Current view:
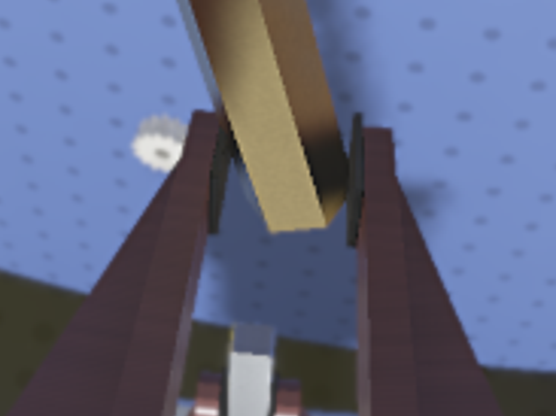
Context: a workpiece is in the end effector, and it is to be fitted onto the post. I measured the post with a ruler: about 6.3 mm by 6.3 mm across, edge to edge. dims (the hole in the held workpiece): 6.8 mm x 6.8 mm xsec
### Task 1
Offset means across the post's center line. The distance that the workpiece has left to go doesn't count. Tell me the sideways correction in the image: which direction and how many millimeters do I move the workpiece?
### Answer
Left, 4.9 mm
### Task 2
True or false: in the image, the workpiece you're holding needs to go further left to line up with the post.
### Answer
True
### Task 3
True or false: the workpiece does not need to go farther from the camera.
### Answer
True
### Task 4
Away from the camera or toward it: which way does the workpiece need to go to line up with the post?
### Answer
toward
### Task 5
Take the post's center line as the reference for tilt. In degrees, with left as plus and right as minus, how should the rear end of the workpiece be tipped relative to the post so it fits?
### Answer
-16.3°
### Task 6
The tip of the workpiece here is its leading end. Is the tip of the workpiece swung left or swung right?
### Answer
It's swung right.
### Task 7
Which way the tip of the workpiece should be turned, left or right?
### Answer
It should be turned to the left.
